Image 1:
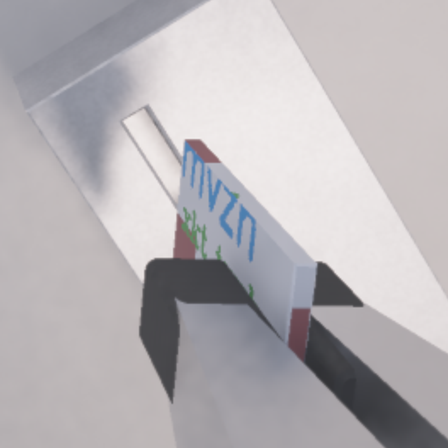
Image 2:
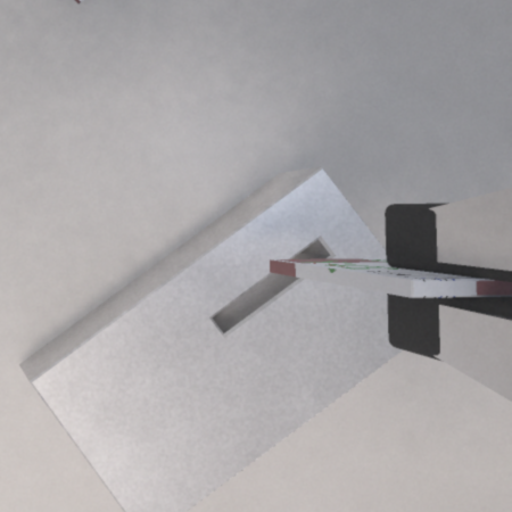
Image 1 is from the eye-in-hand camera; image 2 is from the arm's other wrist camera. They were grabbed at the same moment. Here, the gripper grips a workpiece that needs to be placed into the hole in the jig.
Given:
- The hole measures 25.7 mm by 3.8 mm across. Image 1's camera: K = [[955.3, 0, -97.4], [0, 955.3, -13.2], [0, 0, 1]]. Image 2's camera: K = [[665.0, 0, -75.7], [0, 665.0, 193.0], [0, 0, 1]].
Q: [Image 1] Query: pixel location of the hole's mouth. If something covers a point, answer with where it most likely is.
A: [180, 186]
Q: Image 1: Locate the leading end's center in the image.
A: [183, 230]
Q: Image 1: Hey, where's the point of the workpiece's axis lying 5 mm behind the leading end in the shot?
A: [196, 249]
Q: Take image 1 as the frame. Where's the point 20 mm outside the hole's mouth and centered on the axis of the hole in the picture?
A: [226, 253]
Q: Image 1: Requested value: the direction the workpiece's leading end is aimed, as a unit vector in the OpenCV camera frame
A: [-0.02, -0.20, 0.98]
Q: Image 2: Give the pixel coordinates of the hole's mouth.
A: [272, 286]
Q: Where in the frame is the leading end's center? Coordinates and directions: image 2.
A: [341, 265]
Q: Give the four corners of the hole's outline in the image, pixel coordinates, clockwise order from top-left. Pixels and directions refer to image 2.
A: [213, 318], [320, 239], [332, 255], [225, 334]
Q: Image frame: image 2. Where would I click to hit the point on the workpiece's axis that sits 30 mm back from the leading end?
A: [500, 285]
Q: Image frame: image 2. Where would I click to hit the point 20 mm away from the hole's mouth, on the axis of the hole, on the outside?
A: [335, 298]
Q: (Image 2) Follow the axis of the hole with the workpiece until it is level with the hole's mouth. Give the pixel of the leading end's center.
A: [282, 259]
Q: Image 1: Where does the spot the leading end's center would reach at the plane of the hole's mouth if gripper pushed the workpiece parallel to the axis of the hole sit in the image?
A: [145, 170]
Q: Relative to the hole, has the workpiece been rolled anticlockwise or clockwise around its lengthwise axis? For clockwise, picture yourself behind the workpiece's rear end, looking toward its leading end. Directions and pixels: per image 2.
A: clockwise
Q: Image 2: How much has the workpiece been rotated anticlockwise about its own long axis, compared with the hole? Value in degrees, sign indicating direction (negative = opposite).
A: -35
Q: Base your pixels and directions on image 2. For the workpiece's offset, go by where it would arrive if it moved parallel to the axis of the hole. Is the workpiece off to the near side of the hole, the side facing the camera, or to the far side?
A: far
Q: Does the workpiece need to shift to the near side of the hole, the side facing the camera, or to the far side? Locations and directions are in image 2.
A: near
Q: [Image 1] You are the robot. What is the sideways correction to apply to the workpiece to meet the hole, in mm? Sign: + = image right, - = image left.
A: +5 mm
